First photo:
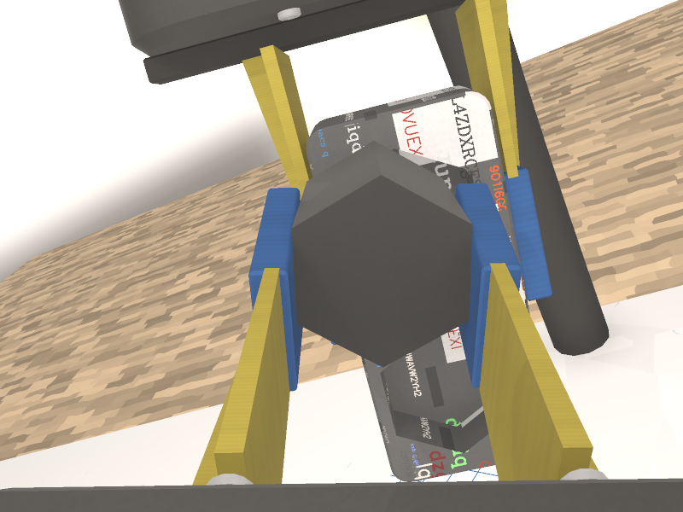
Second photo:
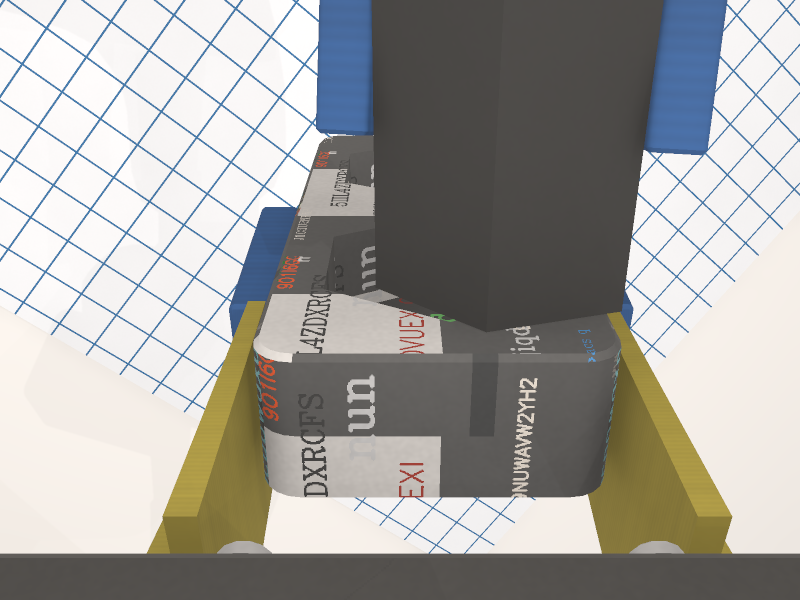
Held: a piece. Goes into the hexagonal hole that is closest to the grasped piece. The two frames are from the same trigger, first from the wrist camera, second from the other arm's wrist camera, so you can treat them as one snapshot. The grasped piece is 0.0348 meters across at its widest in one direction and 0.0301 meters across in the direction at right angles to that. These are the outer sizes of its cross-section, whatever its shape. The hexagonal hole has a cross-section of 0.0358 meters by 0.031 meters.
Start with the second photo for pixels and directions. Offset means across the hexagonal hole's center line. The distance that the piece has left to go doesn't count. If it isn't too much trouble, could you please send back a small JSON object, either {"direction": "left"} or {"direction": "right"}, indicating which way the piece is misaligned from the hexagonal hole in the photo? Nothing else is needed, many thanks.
{"direction": "right"}
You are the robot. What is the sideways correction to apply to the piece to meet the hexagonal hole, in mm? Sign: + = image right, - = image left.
-8.0 mm
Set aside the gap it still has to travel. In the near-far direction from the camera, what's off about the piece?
It's too near the camera.
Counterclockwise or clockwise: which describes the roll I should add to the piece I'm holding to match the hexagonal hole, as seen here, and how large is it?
Counterclockwise, 12.6°.
